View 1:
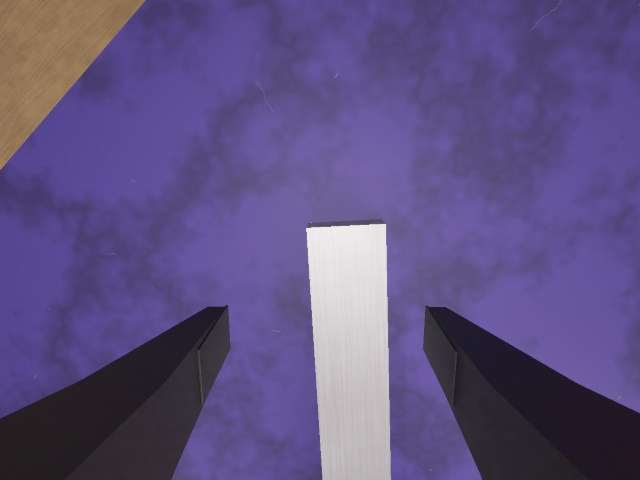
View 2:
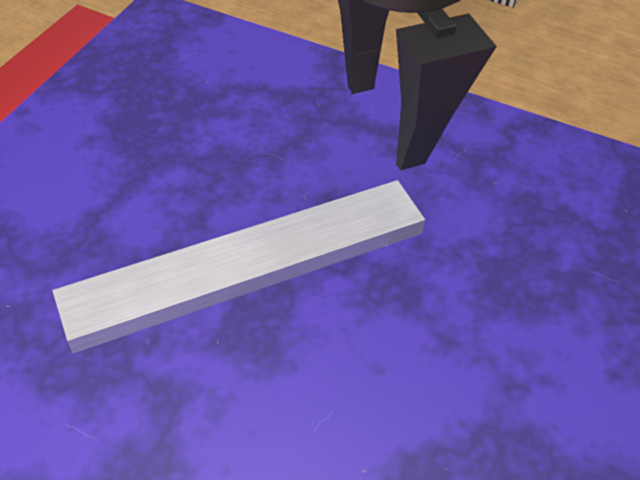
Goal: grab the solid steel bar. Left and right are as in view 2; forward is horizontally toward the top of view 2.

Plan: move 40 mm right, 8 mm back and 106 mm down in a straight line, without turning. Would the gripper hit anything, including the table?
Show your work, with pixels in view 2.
Path of the gripper's tip: (384, 125) to (425, 240)
Height above the table: 84 mm to -22 mm
After 91 mm, a finger hits the table at (450, 252).
Answer: Yes.
